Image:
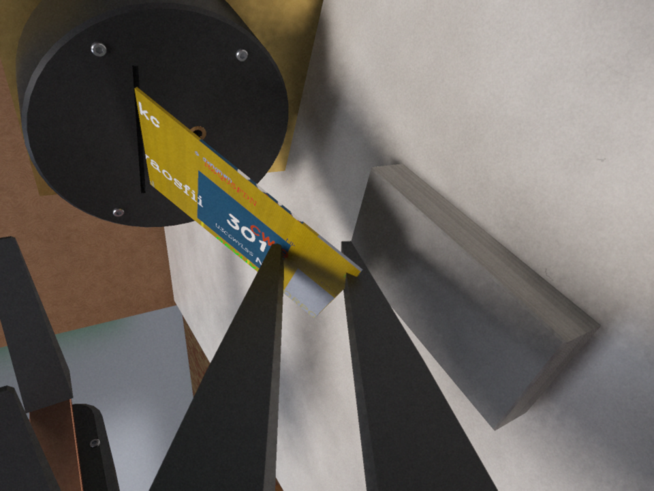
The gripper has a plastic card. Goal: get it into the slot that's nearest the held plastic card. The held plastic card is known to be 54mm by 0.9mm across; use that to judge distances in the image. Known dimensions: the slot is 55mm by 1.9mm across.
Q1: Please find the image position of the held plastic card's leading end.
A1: (144, 142)
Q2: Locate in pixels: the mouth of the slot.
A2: (139, 137)
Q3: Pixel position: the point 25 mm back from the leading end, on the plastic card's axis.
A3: (198, 187)
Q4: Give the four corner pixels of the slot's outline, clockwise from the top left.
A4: (132, 67), (138, 67), (145, 192), (140, 192)
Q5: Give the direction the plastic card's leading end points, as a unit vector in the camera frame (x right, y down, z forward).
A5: [-0.78, -0.63, 0.04]
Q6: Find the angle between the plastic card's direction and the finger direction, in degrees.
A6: 64
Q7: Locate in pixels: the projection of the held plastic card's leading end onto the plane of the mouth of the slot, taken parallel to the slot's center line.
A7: (137, 124)
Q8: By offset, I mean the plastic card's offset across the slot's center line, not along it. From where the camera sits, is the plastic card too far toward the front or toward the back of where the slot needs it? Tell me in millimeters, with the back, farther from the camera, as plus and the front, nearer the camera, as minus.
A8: -5.3 mm
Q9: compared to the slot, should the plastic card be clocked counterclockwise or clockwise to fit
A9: clockwise
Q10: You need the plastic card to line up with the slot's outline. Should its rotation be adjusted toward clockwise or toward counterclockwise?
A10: It should be adjusted toward clockwise.
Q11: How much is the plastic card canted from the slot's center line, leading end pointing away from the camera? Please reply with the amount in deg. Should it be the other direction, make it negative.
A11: -22
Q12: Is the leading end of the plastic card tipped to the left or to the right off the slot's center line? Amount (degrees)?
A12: 28° left
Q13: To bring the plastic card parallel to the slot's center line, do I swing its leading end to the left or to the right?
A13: right
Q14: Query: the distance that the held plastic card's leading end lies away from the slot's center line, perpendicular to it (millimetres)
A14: 5.3
